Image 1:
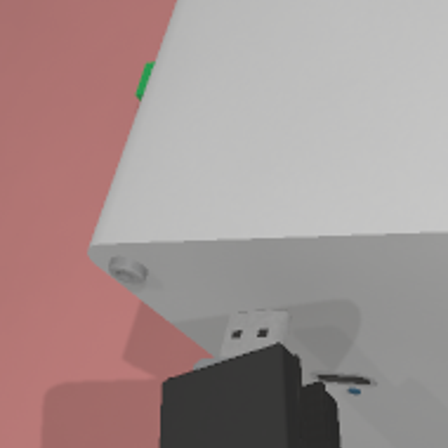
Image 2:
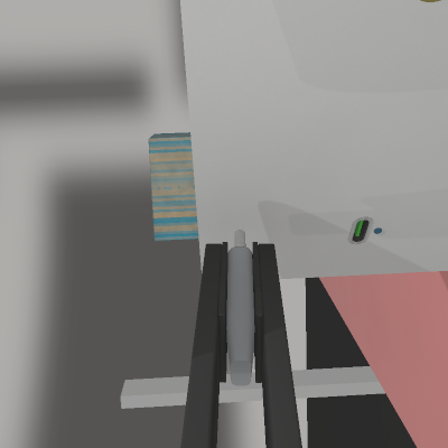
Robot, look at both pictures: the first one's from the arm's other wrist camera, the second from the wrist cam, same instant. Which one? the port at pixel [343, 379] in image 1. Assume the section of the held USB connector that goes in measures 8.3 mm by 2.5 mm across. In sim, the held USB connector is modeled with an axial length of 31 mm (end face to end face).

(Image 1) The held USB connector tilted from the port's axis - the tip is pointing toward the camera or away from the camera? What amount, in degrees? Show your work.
Tip at (261, 314)
10 mm back along its center line: (241, 389)
If it were straight, that would be at (239, 392)
The difference has a component of 2.5 px toward the camera
At about 2.47 px/mm, that's 2.5 / 2.47 = 1.0 mm
Its rear end leans asin(1.0 / 10) = 6° that way, so its tip points away from the camera
=> away, 6°
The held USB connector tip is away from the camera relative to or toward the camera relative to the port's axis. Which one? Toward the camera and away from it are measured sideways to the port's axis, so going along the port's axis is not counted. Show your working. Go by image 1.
Image 1: tip at (261, 314), port at (343, 379)
Image 2: tip at (239, 241), port at (360, 230)
Let g be the gap along the axis, d the offset away from image 1's camera, and s the offset to the right in image 1
s ≈ -12.8 mm
In image 1 it looks -5.1 mm out along the axis: 0.95 g + 0.32 d + 0.02 s = -5.1
In image 2 it looks -27.1 mm across the axis (right is positive): 0.59 d + 0.81 s = -27.1
Solving: g = 4.5 mm, d = -28.4 mm
=> toward
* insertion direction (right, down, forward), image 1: [0.25, -0.92, 0.28]
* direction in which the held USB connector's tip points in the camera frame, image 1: [0.22, -0.90, 0.38]
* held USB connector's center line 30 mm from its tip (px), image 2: (240, 367)
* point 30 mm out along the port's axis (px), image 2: (401, 350)
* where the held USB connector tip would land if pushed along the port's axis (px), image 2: (238, 226)
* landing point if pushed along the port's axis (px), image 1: (270, 281)
